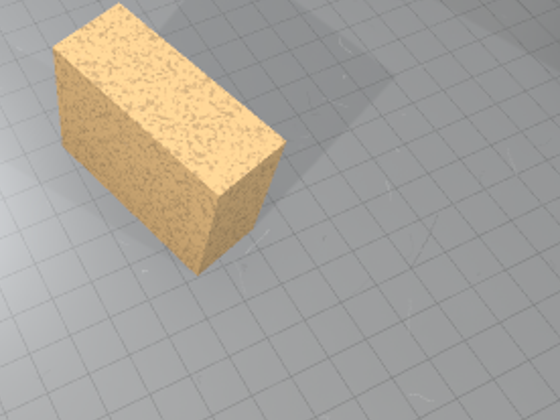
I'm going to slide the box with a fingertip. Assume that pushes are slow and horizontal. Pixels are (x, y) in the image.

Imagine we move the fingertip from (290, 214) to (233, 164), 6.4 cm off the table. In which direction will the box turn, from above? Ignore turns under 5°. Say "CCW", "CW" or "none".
none
